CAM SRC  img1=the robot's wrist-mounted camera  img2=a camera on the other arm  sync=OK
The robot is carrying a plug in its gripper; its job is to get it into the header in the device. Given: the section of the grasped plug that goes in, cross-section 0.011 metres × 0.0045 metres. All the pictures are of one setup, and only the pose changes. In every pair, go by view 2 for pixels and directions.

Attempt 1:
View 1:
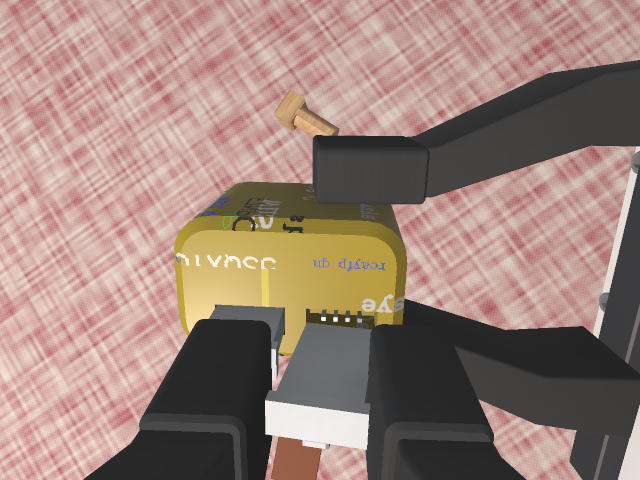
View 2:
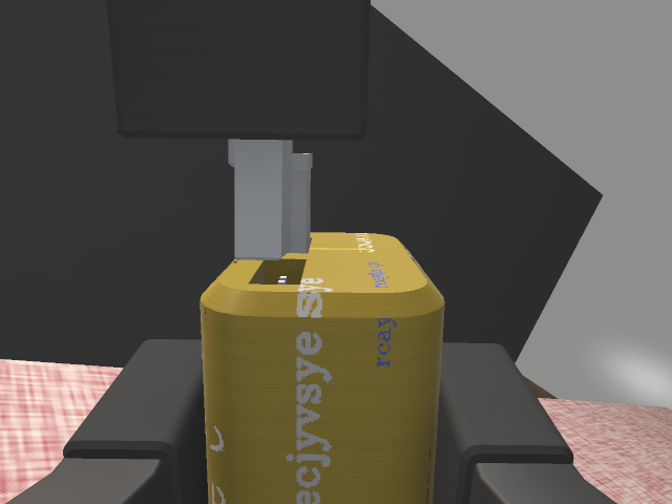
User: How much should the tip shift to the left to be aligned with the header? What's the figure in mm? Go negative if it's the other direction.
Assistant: -2
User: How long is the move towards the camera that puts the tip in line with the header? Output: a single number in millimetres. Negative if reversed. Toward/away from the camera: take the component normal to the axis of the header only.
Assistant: 0
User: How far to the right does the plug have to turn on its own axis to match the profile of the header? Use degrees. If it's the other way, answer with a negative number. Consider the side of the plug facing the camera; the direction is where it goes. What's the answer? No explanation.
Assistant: 0
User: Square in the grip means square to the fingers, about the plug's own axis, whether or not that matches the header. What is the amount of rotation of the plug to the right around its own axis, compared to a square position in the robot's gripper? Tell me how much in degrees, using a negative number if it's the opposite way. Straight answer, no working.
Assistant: 0
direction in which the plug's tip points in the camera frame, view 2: [-0.02, 1.00, 0.08]

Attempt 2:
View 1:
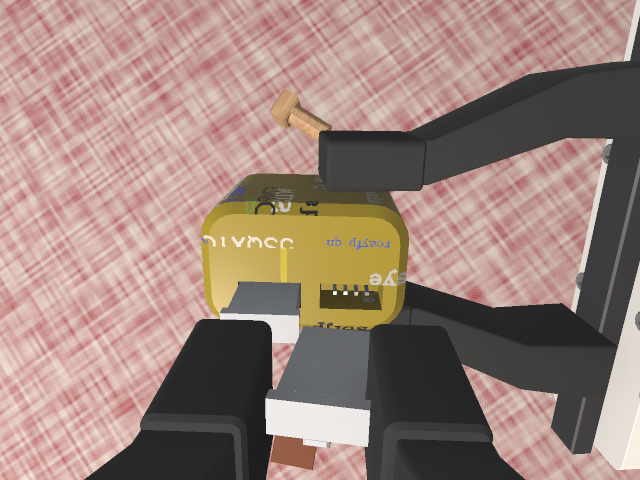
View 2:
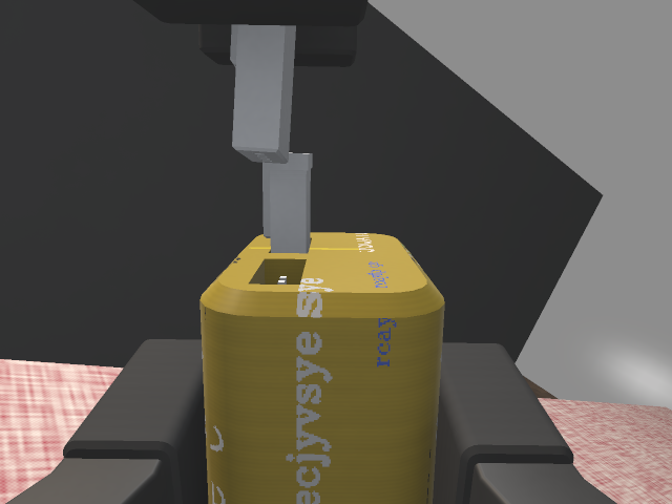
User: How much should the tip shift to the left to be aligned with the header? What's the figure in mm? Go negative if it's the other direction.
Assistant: -2
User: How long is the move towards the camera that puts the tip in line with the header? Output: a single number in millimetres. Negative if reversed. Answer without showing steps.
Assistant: +3
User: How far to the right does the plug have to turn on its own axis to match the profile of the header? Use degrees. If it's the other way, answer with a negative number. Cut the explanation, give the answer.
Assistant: 0
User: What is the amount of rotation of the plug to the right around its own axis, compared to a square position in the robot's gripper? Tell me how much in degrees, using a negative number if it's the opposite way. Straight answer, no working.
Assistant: 0
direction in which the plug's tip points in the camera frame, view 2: [-0.06, 1.00, 0.07]
